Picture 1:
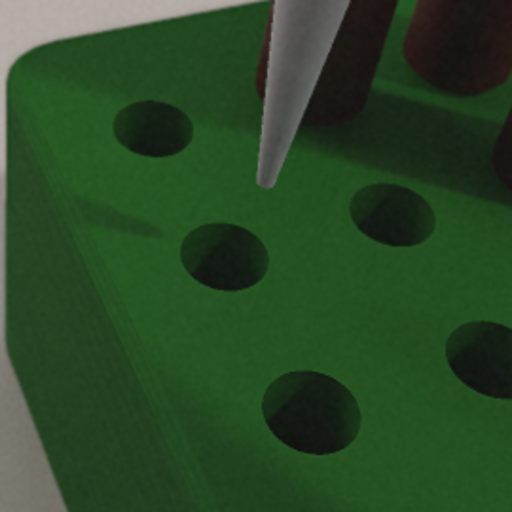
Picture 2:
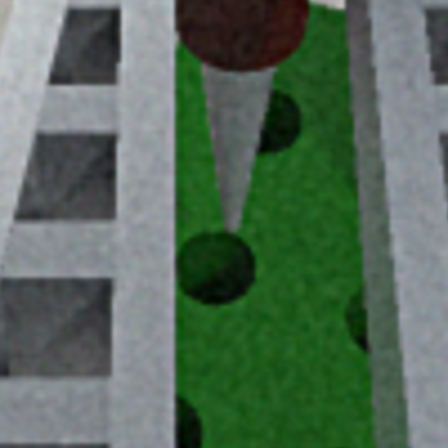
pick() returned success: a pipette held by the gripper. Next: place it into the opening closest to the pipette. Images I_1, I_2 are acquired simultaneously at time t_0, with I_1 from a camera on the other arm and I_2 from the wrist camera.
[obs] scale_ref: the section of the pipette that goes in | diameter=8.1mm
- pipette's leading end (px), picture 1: (265, 181)
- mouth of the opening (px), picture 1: (224, 256)
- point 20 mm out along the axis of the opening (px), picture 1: (258, 102)
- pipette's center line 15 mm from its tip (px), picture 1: (298, 51)
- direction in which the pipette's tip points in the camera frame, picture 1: [-0.04, 0.65, 0.76]
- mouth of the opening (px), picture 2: (215, 267)
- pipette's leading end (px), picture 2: (231, 224)
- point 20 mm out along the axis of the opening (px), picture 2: (217, 158)
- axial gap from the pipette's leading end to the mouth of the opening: 11 mm
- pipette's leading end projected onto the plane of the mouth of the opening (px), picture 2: (229, 281)
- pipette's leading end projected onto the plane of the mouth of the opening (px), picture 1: (246, 259)

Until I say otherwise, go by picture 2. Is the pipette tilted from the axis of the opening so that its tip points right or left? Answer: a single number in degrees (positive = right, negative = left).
-0.4

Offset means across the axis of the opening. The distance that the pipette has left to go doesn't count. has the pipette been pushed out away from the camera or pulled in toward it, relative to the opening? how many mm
pulled in toward the camera, 1 mm
